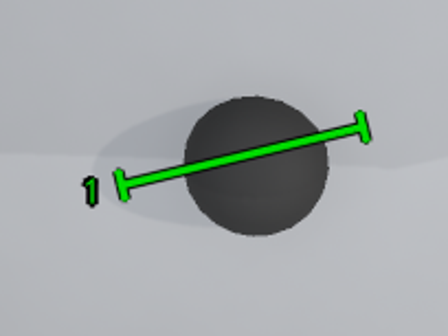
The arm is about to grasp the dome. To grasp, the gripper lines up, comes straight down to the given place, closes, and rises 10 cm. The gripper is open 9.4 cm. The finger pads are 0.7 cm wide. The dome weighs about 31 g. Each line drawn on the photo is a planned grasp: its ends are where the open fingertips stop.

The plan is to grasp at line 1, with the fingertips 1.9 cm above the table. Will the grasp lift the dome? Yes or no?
No
